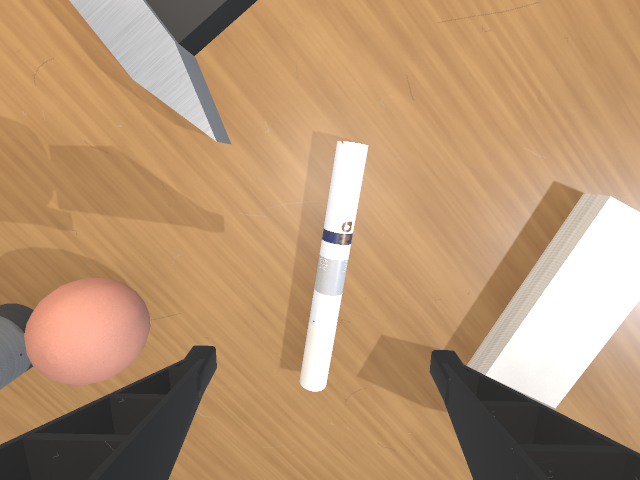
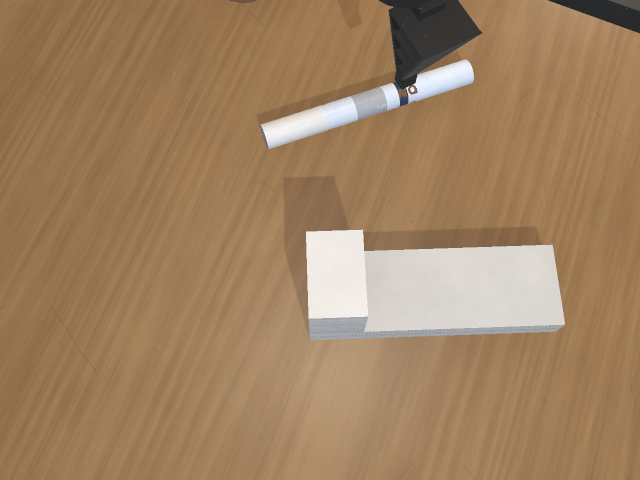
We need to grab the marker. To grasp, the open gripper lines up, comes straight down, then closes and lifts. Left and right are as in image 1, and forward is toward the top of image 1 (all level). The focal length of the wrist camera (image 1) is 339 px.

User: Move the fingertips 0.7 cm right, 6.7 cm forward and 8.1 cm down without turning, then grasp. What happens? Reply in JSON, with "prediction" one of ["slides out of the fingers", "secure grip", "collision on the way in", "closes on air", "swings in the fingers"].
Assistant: {"prediction": "secure grip"}

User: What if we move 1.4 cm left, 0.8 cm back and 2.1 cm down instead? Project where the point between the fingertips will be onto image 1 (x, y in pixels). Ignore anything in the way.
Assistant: [289, 347]

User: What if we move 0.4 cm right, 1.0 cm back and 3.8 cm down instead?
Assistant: [332, 330]

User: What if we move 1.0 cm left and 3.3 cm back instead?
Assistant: [295, 442]
